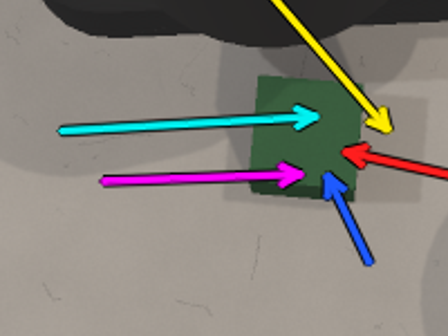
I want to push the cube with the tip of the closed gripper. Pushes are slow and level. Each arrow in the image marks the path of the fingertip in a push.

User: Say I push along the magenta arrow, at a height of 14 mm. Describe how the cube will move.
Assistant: It slides, and turns counterclockwise by about 35° (seen from above).
